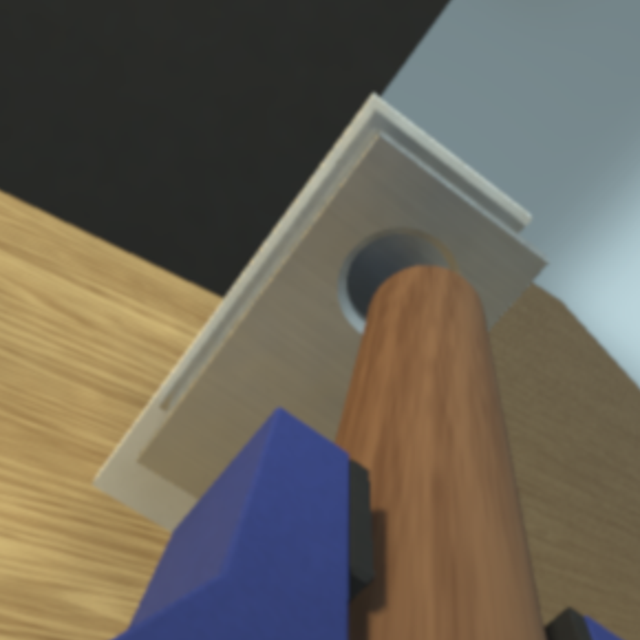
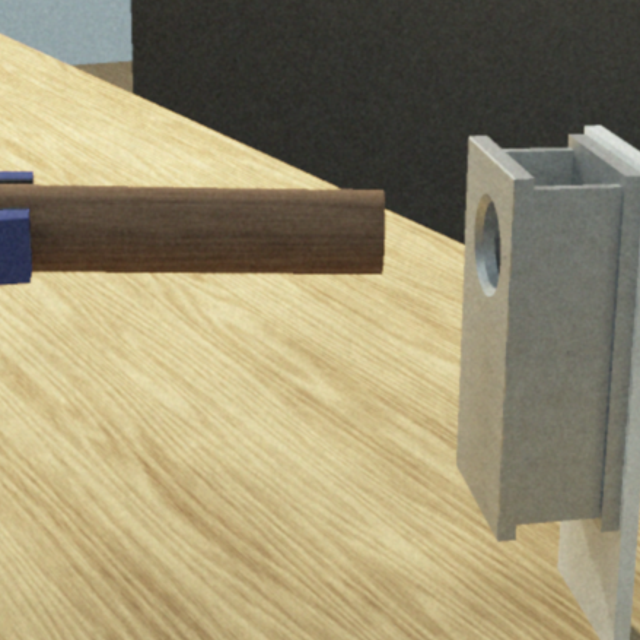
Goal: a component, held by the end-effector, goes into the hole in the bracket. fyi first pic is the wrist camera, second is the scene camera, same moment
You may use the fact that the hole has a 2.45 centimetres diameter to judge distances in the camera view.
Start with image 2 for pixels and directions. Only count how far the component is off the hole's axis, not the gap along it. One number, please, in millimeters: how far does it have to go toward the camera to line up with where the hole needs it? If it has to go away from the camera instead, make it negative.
-2.2 mm
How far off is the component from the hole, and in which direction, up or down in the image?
4.5 mm up
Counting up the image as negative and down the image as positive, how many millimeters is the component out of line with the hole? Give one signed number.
-4.5 mm
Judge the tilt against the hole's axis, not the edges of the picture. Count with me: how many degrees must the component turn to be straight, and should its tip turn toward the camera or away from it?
7 degrees, away from the camera.
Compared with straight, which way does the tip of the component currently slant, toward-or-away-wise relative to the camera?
Toward the camera
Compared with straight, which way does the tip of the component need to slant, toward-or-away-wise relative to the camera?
Away from the camera
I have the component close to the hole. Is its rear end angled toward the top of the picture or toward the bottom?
Top
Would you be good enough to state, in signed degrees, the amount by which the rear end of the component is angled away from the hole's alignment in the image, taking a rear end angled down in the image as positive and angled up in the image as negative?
-3°
